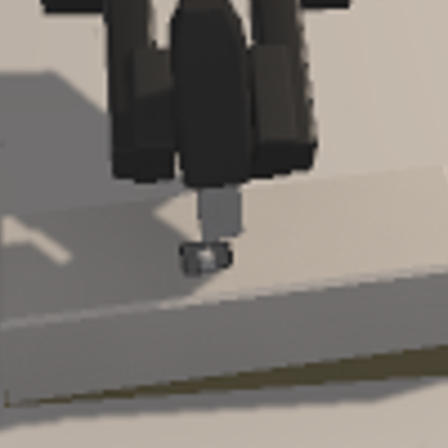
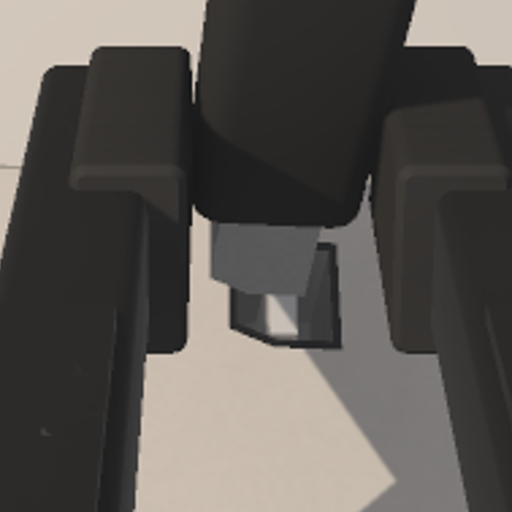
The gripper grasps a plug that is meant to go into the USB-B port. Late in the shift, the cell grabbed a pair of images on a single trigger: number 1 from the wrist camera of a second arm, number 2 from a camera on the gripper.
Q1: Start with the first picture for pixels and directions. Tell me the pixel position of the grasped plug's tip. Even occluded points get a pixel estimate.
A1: [220, 228]
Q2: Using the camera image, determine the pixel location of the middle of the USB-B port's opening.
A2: [206, 256]
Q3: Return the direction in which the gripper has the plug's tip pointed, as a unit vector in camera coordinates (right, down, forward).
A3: [0.03, 0.88, 0.47]
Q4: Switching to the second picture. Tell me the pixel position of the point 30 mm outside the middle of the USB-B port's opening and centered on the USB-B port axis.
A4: [335, 70]
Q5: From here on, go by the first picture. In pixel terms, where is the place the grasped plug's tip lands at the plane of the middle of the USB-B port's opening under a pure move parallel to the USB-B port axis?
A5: [223, 255]
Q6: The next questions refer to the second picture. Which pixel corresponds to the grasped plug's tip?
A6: [256, 250]
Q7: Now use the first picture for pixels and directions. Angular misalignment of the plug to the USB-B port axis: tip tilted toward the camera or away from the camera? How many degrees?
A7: 0°
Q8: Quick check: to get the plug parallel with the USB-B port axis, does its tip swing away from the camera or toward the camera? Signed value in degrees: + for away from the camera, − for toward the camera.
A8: 0
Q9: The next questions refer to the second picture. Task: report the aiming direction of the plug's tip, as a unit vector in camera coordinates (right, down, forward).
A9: [-0.09, 0.65, 0.75]
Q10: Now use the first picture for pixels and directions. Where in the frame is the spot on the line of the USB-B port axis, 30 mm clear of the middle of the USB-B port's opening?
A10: [195, 112]
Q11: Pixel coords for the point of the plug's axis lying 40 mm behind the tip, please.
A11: [206, 28]
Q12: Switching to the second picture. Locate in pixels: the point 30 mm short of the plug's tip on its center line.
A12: [304, 11]
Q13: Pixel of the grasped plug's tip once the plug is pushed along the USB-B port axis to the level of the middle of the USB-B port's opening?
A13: [248, 289]
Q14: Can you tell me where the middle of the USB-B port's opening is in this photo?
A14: [284, 293]
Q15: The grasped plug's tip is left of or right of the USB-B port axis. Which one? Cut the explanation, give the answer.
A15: Left
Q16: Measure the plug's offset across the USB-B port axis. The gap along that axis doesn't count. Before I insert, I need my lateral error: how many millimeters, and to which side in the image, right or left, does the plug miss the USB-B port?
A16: 3 mm, left
